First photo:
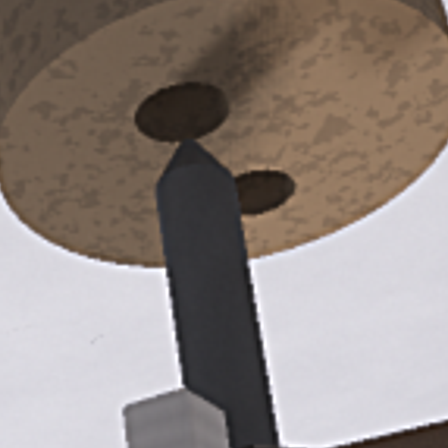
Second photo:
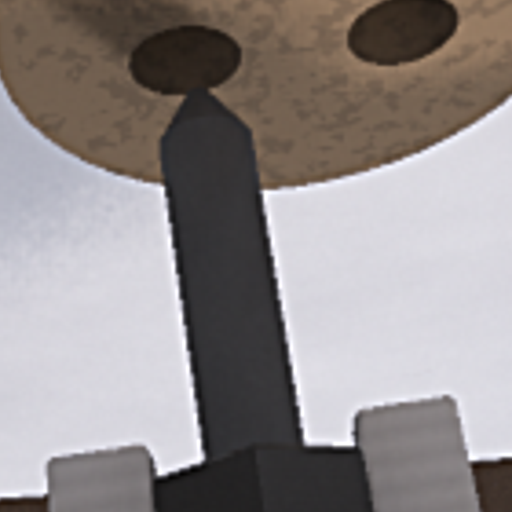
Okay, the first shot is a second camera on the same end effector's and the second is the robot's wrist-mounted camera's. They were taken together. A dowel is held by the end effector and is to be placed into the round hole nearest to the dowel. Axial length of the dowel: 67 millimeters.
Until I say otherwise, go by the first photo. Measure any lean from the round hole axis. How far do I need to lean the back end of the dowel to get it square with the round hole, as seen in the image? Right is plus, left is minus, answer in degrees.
2°

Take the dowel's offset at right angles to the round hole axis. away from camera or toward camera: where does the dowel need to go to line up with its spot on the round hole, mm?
toward camera, 1 mm

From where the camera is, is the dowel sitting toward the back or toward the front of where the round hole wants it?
back

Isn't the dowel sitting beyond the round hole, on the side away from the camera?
Yes
